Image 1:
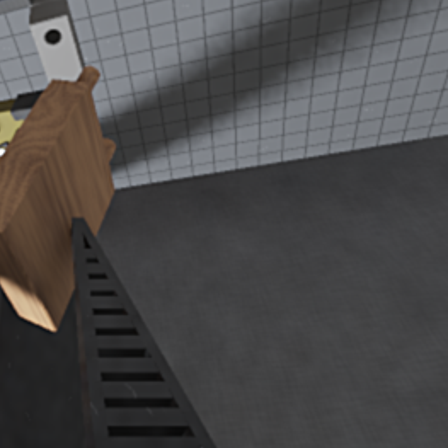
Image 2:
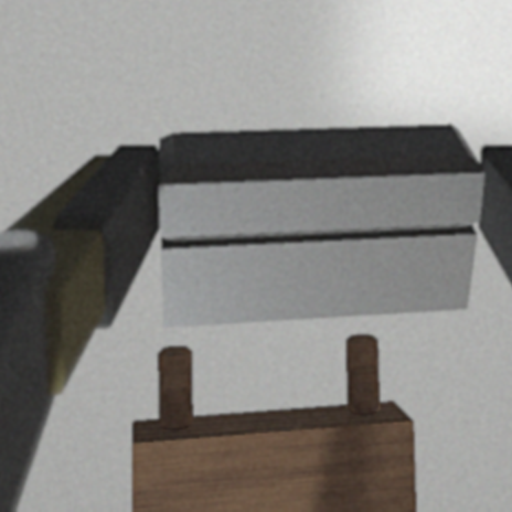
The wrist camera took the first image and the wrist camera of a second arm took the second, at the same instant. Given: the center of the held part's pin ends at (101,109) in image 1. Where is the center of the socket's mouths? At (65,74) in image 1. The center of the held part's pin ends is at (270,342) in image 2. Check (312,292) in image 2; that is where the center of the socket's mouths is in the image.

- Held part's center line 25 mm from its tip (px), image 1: (68,173)
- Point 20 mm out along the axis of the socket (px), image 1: (69,113)
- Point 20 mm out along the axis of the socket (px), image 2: (306,401)
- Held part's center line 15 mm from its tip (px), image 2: (272,440)
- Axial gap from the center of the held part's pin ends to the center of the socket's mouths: 16.1 mm
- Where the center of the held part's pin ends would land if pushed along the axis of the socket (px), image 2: (272,256)
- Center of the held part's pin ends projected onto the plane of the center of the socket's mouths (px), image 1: (94,78)
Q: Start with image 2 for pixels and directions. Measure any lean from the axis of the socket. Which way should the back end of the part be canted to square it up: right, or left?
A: It should be canted left.
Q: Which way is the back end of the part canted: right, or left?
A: It's canted right.
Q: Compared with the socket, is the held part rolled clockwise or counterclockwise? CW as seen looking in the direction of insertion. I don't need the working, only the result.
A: Clockwise
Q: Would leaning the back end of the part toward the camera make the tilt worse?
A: Yes
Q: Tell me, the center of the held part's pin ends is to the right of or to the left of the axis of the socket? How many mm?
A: Left, 6.0 mm
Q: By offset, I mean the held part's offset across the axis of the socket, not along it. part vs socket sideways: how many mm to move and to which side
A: 6.0 mm, right
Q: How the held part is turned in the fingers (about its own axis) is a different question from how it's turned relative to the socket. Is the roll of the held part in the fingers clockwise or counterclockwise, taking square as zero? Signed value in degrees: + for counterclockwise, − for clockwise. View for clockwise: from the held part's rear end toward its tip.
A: 16.8
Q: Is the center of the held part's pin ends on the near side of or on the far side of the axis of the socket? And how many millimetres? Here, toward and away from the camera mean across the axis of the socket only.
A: Far side, 8.3 mm
